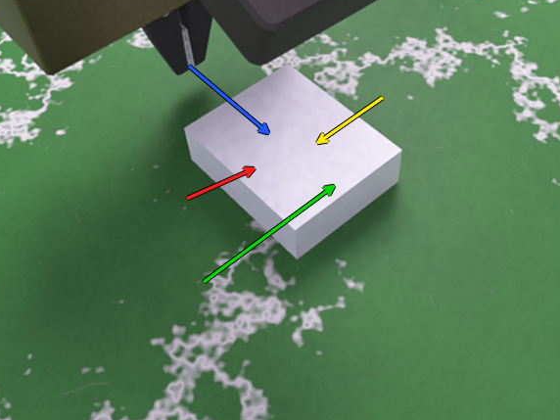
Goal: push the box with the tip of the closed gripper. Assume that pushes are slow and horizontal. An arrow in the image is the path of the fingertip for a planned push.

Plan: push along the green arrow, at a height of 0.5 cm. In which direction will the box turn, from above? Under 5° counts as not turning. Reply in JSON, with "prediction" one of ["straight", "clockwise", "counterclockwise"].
{"prediction": "counterclockwise"}
